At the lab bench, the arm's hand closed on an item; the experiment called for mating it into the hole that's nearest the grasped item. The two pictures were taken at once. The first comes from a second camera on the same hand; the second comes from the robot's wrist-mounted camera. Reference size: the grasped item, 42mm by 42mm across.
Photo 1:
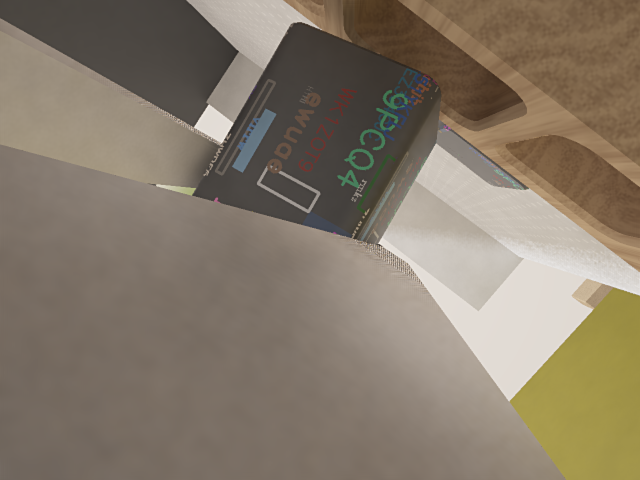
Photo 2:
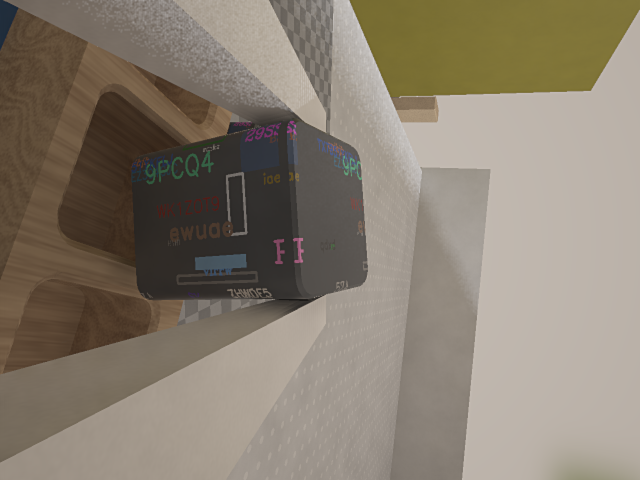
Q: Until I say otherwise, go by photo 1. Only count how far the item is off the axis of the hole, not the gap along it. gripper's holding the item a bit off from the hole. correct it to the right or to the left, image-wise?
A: to the right
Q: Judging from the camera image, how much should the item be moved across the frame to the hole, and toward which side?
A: 6.9 mm toward the right
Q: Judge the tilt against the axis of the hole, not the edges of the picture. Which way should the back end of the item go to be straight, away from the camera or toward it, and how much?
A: Away from the camera, 10 degrees.
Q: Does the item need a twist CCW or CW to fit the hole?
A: It needs a 17° twist CW.
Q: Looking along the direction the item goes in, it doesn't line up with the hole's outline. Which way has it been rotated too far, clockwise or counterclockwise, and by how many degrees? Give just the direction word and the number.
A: counterclockwise 17
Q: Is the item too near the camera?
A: No
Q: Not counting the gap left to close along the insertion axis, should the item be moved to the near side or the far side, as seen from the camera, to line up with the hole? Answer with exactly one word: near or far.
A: near
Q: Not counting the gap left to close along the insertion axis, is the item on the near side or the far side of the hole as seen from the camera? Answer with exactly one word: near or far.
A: far
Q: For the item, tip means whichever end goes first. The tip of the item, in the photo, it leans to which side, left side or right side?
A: left
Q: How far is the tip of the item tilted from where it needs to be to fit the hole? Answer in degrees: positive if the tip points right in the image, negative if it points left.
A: -6°
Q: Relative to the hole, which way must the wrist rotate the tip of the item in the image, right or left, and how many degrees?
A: Right, 6 degrees
